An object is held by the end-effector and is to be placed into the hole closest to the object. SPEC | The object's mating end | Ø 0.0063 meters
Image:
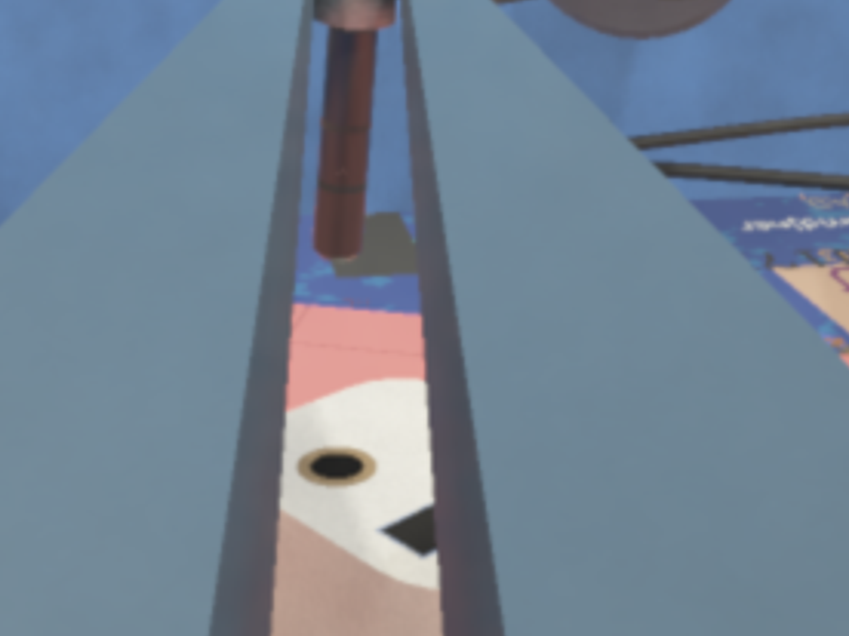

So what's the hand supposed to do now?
Swing the object's upper end 4° to the left and 4° away from the viewer, pivoting on its bottom. Then push it straight in.

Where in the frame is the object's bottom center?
(336, 254)

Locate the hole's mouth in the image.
(336, 466)

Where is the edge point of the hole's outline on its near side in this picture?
(336, 480)

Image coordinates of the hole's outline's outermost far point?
(337, 453)

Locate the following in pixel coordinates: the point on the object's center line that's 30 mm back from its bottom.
(353, 18)

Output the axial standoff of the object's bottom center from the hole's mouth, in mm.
26.4 mm

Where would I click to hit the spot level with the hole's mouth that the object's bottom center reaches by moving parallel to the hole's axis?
(336, 466)

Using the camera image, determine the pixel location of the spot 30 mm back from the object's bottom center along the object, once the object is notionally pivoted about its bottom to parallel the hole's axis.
(337, 13)
